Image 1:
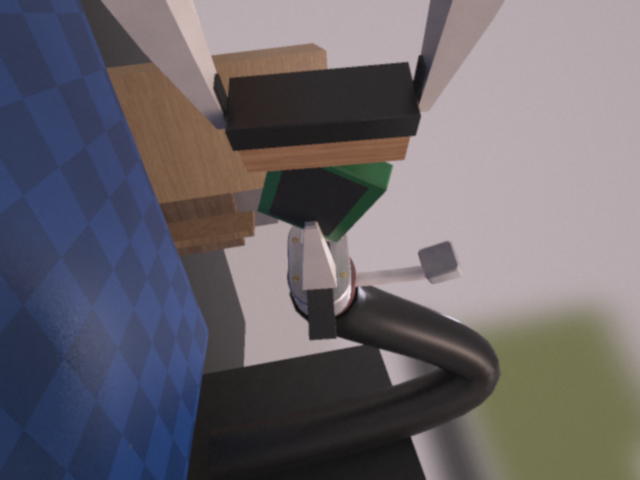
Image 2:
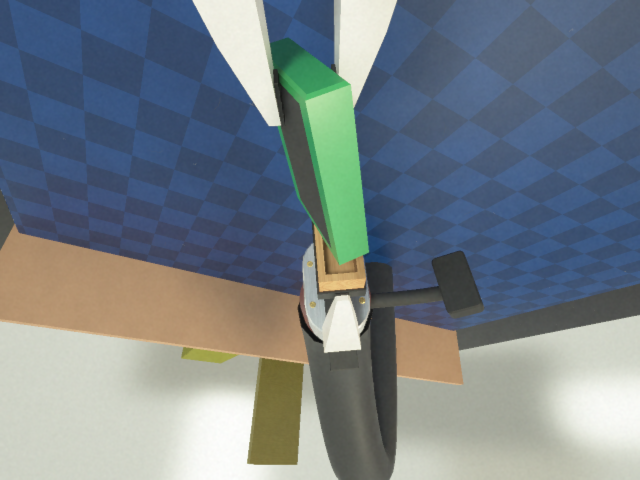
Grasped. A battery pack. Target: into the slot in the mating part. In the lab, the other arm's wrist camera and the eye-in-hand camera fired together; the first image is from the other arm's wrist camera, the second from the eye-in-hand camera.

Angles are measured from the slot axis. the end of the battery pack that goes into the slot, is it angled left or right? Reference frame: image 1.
right
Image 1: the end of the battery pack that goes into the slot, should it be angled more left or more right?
left
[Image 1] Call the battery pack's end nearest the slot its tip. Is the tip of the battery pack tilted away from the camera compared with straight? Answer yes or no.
no
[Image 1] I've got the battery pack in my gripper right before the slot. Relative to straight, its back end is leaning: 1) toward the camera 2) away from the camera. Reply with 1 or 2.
2
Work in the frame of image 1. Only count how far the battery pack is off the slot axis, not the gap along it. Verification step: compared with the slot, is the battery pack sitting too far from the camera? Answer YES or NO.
YES
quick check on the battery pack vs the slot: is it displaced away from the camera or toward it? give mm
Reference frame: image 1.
away from the camera, 4 mm
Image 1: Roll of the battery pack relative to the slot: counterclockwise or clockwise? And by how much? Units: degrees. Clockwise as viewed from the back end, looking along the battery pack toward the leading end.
20 degrees counterclockwise
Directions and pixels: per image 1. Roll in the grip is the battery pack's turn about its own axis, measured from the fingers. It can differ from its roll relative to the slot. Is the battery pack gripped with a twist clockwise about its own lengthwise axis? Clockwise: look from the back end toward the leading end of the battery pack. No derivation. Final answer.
no
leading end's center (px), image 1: (336, 152)
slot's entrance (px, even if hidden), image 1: (323, 143)
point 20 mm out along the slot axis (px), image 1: (325, 171)
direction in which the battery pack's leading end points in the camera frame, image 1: [0.26, -0.32, -0.91]
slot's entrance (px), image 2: (336, 223)
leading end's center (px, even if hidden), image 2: (330, 223)
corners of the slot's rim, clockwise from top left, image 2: (317, 181), (345, 178), (357, 272), (325, 274)
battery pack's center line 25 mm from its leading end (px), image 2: (321, 185)
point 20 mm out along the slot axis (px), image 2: (336, 204)
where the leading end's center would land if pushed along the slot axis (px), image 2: (330, 233)
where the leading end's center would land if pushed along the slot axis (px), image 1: (336, 135)
